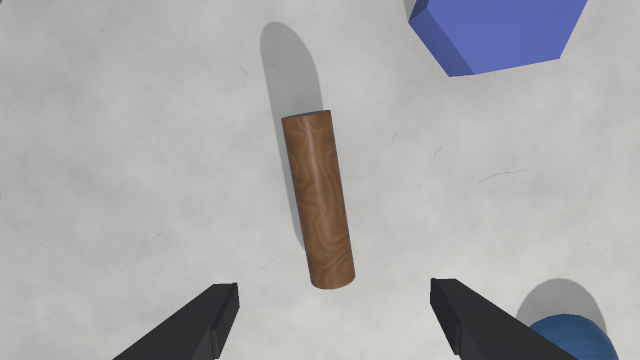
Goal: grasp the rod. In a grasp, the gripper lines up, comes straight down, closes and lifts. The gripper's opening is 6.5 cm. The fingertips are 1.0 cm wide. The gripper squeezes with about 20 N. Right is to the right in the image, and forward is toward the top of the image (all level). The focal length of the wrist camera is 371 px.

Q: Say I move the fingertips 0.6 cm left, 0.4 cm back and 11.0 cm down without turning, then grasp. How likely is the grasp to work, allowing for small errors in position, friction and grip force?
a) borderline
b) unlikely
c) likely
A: a

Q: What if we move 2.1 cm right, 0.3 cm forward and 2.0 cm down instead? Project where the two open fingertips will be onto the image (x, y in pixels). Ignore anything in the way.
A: (303, 260) and (471, 256)

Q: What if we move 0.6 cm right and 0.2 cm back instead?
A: (256, 299) and (447, 295)
